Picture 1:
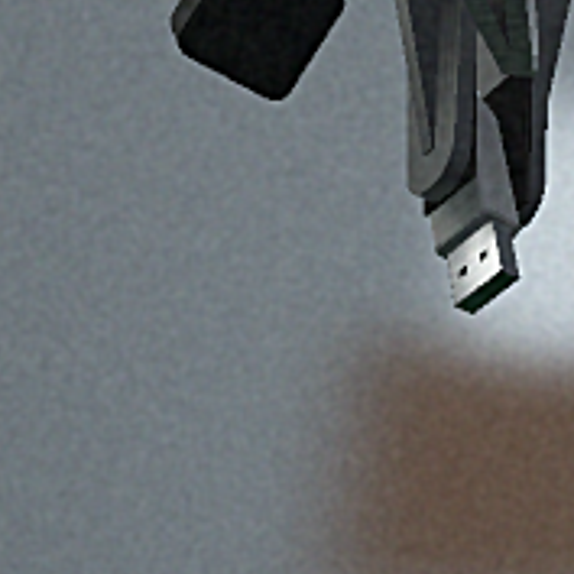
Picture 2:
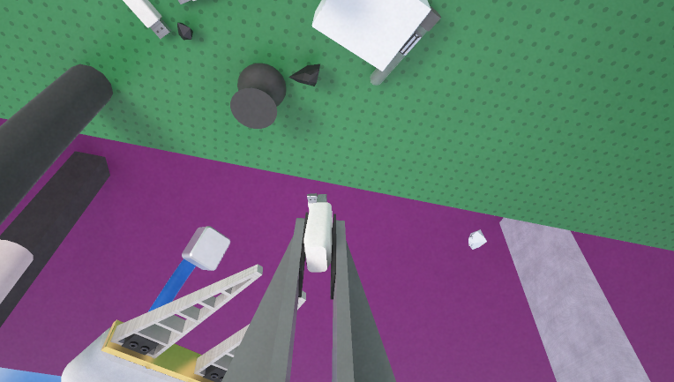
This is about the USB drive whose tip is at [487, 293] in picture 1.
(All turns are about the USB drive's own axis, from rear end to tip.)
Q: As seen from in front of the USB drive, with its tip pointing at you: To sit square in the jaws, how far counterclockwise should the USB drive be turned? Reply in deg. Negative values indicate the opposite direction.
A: +7
